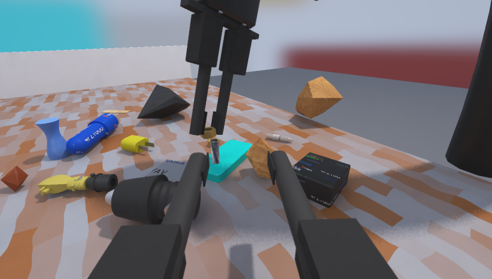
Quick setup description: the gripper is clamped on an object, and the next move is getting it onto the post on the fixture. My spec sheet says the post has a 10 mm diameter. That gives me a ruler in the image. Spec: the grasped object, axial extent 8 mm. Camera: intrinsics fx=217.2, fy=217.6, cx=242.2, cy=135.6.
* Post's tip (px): (214, 140)
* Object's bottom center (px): (208, 136)
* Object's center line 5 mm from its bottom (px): (208, 132)
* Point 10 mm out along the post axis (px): (213, 132)
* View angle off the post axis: 65°
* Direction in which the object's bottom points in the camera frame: [0.07, 0.92, 0.39]
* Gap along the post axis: 5.3 mm
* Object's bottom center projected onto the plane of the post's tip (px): (209, 140)
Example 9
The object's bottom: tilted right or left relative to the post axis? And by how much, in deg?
Right, 3°
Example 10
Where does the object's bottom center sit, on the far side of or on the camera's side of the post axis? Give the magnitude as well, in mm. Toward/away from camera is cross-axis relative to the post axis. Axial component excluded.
Can't tell exactly from this view: somewhere between 2.0 mm to the camera's side and 10.0 mm to the far side. I'd look again from closer, or from another side.
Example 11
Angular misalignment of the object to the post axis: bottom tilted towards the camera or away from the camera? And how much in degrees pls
Towards, 1°
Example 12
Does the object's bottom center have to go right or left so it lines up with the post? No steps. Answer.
Right
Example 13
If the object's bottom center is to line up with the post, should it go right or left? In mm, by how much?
Right, 6.0 mm
